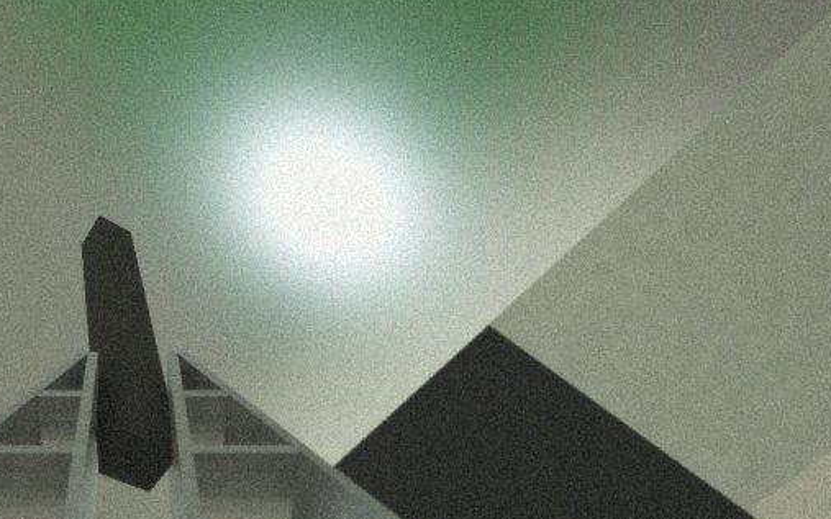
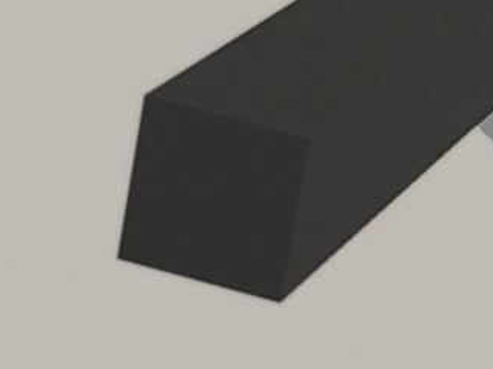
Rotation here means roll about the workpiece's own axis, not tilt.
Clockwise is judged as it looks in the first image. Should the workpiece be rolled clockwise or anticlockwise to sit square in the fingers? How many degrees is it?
anticlockwise, 31.5 degrees
